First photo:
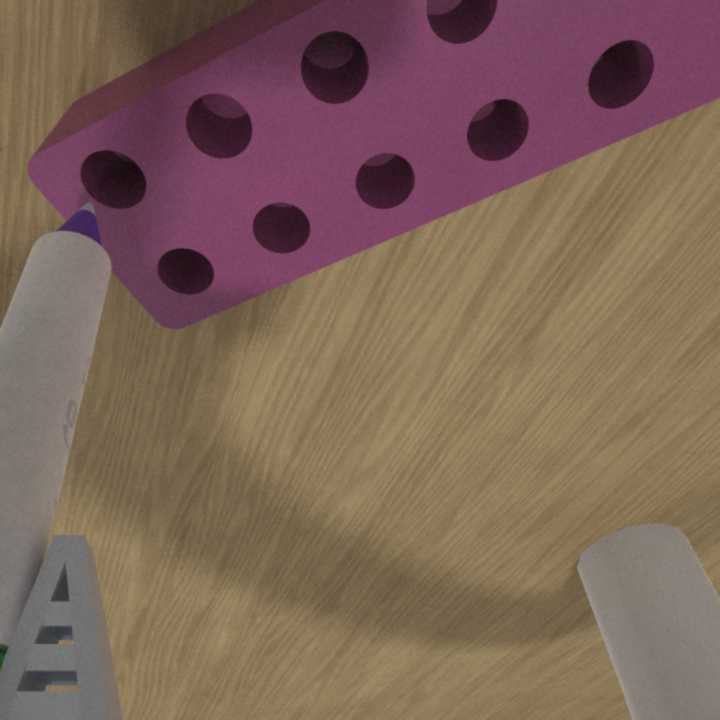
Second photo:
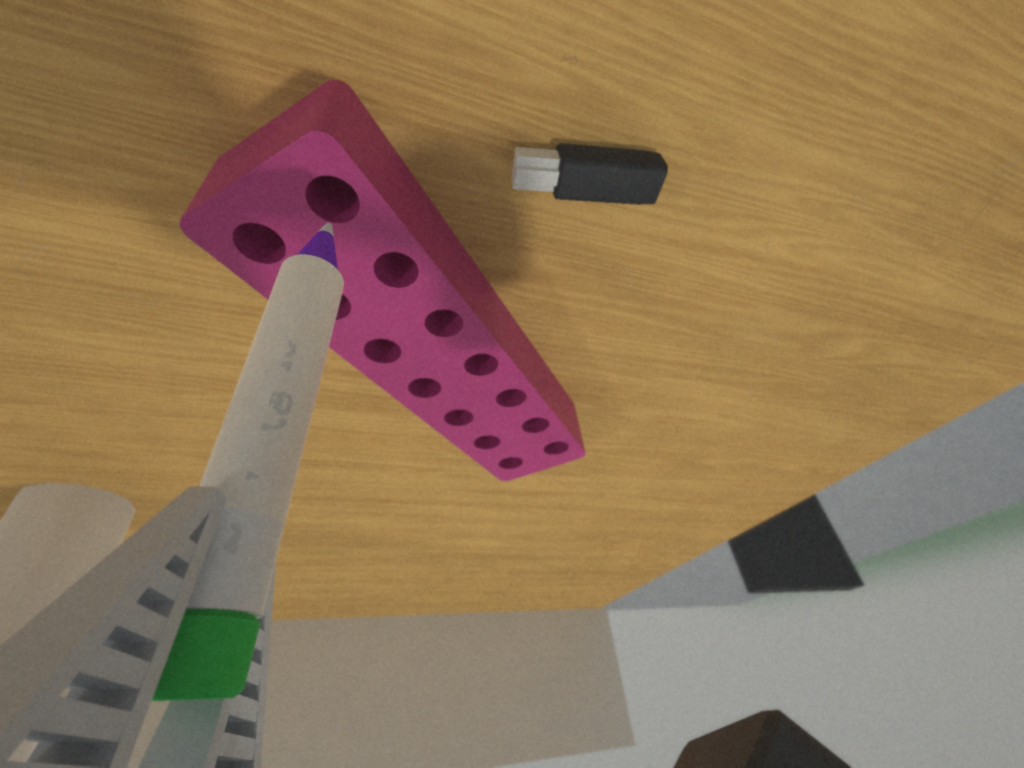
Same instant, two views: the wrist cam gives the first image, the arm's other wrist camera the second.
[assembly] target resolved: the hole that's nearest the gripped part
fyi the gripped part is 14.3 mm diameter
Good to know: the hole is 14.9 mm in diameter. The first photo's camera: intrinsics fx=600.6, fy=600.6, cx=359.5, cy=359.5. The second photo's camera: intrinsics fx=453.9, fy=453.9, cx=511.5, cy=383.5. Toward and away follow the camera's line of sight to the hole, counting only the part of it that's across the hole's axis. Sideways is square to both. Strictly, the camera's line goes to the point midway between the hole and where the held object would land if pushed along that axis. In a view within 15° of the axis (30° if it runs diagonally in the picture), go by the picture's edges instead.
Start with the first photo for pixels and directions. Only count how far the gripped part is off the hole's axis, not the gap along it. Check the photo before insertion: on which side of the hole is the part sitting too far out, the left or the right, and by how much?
The left, 2.2 mm
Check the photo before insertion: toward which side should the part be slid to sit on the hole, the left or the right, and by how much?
The right, 2.2 mm
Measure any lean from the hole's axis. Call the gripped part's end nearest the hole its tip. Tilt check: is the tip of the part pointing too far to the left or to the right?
left
